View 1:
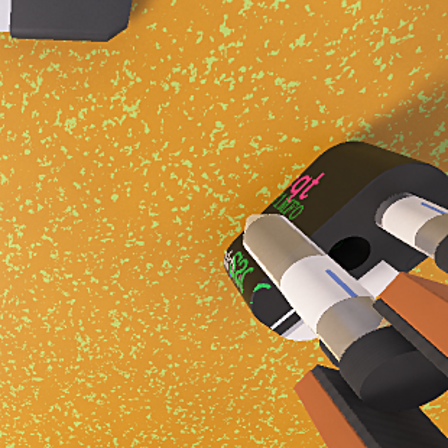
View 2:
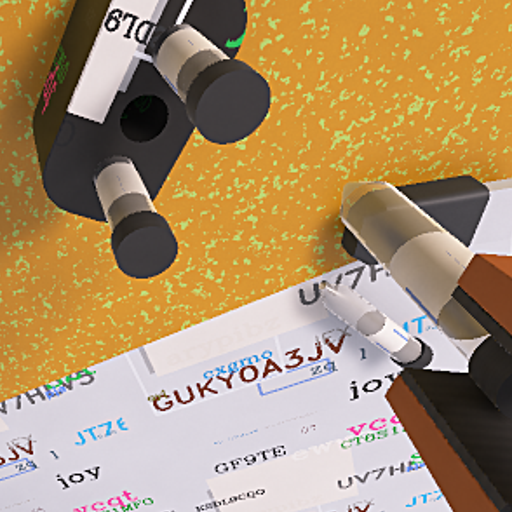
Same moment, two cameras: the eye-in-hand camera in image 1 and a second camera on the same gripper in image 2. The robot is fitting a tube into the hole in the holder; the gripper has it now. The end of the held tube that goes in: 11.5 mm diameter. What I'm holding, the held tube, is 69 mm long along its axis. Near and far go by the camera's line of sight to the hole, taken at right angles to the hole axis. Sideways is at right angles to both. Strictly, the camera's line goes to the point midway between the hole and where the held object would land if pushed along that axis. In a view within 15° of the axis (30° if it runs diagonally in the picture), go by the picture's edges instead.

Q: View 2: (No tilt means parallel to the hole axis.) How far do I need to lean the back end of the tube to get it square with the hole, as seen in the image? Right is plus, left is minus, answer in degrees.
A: 1.6°

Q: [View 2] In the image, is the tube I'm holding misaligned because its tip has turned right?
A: Yes

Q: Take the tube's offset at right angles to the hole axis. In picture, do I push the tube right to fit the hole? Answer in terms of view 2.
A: No

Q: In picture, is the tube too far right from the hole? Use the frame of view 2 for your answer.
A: Yes

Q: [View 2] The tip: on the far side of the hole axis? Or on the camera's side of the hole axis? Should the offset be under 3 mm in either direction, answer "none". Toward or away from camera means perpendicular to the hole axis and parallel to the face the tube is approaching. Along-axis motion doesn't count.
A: far side

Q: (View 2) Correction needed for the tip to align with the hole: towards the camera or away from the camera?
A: towards

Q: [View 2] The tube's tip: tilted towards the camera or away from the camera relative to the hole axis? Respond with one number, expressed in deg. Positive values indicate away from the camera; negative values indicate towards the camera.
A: 7.2

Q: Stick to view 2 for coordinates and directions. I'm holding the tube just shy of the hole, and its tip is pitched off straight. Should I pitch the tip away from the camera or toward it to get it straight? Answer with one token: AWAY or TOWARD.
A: TOWARD
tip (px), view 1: (251, 219)
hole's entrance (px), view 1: (348, 254)
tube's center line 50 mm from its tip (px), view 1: (346, 318)
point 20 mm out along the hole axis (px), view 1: (380, 279)
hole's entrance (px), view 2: (144, 119)
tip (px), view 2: (349, 187)
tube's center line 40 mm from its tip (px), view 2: (441, 276)
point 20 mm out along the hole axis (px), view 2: (163, 150)
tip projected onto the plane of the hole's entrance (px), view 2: (303, 145)
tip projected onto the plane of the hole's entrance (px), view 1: (229, 196)
